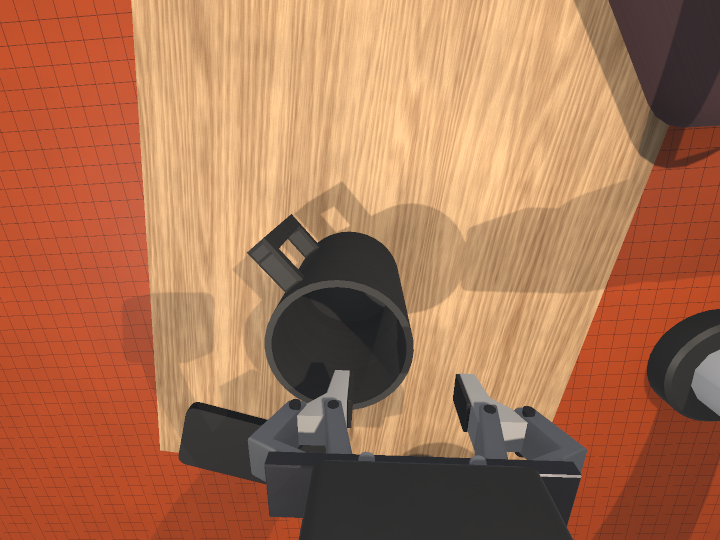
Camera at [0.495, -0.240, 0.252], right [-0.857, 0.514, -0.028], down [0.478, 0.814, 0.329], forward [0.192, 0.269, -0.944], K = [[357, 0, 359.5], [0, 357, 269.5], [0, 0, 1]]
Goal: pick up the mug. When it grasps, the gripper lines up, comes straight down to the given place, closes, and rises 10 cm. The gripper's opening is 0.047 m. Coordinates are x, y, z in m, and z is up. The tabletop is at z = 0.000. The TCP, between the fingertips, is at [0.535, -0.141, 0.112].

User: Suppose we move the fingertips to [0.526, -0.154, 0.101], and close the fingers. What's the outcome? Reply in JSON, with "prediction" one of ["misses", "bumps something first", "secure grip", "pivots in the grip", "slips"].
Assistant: {"prediction": "misses"}

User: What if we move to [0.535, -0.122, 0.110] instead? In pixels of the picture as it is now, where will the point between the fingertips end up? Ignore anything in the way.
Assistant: [421, 410]

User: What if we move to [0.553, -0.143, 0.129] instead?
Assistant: [366, 424]
